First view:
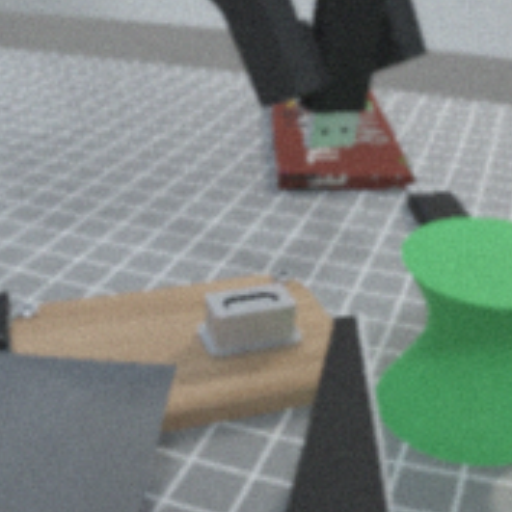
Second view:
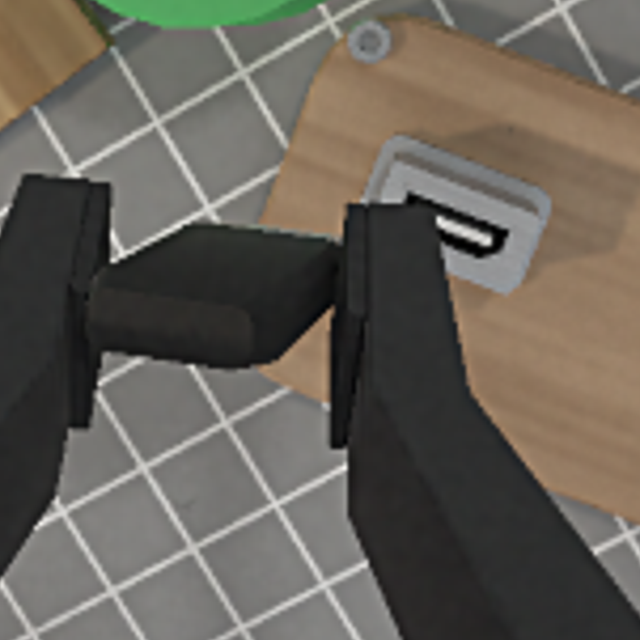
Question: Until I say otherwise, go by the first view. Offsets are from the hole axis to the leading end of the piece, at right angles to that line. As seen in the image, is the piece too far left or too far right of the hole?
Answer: Too far right
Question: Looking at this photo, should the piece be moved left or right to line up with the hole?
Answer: It should be moved left.
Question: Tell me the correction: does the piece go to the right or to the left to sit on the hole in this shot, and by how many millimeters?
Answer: To the left, 17.6 millimeters
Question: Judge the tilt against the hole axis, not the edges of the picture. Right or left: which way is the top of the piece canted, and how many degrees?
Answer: Right, 7 degrees
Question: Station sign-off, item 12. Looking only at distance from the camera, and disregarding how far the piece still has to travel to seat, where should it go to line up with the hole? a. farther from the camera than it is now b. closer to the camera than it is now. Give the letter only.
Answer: b
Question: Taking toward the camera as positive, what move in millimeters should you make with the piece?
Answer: 8.3 mm
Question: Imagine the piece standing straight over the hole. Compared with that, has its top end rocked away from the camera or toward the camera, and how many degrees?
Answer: Away from the camera, 3 degrees.
